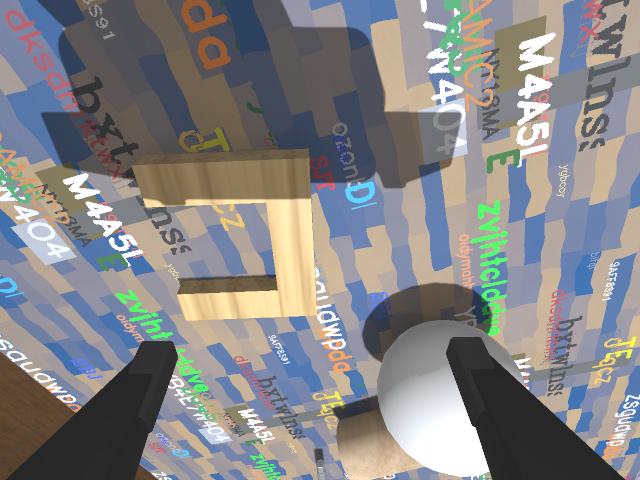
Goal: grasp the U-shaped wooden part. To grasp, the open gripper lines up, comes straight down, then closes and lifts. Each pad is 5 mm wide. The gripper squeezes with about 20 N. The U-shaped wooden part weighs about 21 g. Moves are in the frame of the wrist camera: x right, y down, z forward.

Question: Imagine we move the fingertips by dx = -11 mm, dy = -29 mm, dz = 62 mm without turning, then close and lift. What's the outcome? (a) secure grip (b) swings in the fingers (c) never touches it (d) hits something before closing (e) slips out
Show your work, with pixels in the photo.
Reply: Open fingertips: (204, 245) and (376, 244)
Their height above the table: 7 mm
Way in: clear.
The fingers overlap it by 3 mm from their tips.
Width at the pads: 18 mm
Once gripped, the pads press on it head-on.
Weight: about 21 g
Center of mass: (254, 244), 18 mm horizontally from the middle of where it's gripped
The pads can hold that.
Answer: a

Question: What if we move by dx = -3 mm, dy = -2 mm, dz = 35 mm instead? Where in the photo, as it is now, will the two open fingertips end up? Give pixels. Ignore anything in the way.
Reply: (204, 316) and (409, 314)

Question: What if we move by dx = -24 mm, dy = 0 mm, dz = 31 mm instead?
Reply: (144, 324) and (355, 322)

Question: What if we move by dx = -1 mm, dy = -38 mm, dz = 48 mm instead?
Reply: (219, 224) and (406, 223)

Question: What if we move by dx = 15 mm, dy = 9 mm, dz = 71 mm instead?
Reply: (266, 324) and (428, 322)
